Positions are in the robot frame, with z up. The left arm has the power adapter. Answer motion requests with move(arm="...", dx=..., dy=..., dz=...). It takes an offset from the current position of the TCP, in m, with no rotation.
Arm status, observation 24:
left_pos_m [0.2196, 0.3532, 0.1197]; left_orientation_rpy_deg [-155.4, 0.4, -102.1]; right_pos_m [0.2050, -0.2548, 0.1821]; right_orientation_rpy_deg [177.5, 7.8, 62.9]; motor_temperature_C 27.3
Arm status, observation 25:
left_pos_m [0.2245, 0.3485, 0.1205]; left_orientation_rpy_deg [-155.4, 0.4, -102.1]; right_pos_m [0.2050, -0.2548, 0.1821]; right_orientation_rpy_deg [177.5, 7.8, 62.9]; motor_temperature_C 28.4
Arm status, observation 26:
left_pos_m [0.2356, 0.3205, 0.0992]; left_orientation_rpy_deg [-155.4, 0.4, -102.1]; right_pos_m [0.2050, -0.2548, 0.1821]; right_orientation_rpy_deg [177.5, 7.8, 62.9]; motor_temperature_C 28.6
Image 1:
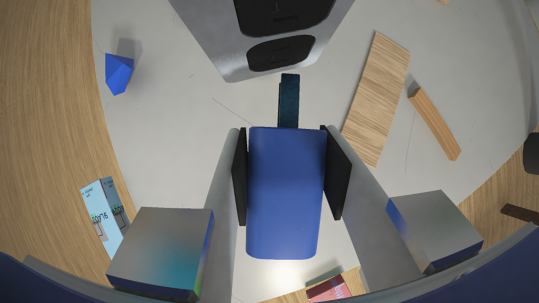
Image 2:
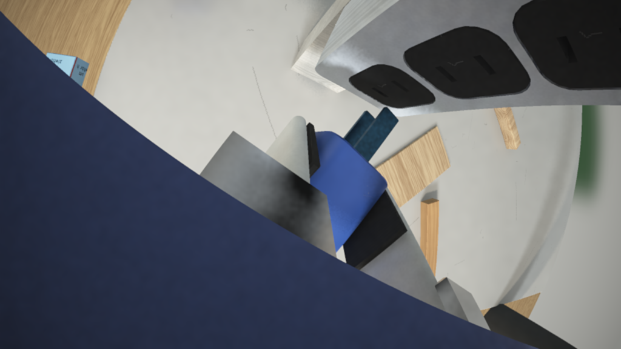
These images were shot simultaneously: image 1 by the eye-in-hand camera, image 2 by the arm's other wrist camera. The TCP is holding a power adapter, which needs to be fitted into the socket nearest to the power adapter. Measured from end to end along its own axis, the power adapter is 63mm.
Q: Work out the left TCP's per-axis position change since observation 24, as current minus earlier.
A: [0.0160, -0.0327, -0.0205]
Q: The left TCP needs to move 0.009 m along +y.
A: move(arm="left", dx=0.0000, dy=0.0090, dz=0.0000)
